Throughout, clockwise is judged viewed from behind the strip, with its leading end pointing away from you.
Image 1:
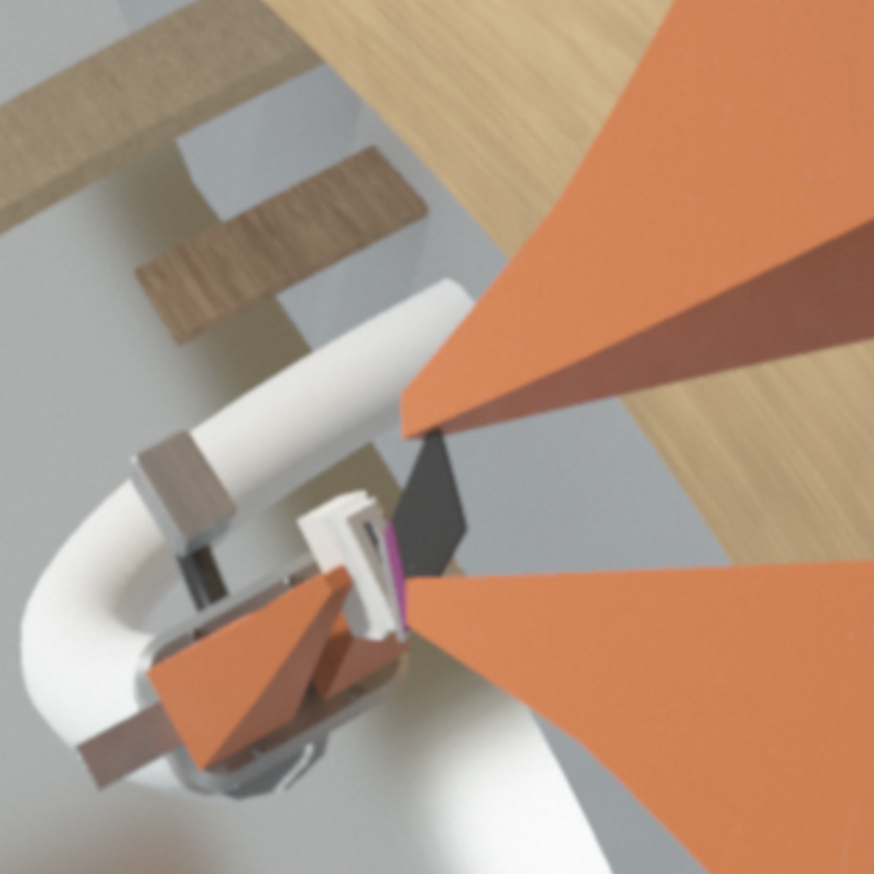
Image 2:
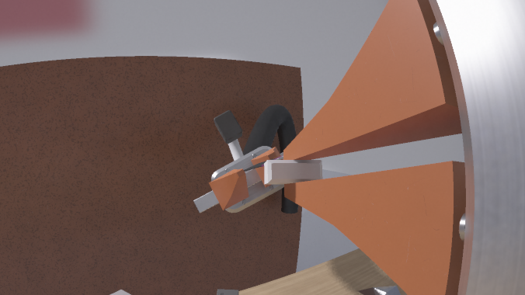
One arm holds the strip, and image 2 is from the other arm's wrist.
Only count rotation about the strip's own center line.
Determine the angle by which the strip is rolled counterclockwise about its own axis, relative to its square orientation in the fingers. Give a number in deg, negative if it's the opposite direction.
5.7
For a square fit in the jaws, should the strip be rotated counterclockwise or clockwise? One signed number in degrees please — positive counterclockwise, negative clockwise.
-5.7
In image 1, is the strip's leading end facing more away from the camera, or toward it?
away
